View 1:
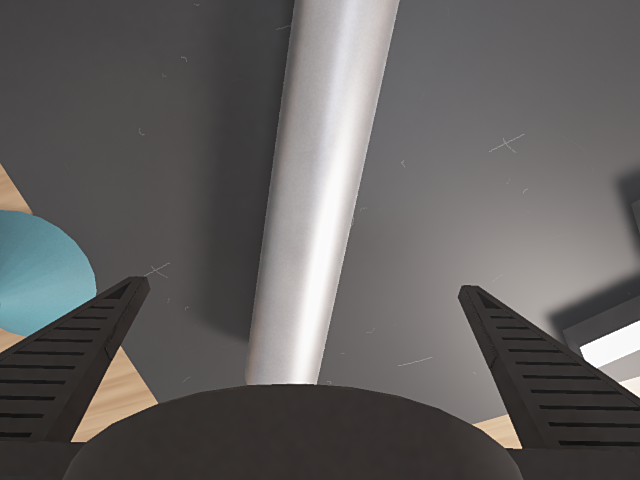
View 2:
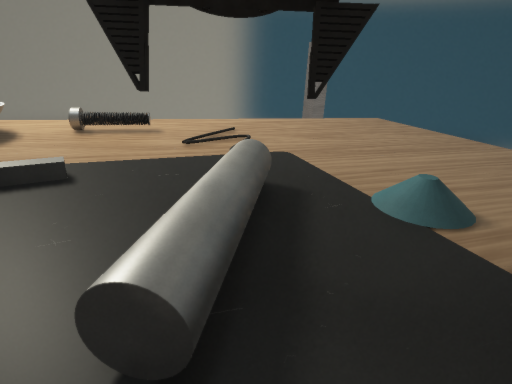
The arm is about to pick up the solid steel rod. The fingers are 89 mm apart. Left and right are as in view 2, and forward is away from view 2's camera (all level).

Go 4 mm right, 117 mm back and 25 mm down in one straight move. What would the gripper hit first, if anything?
Nothing
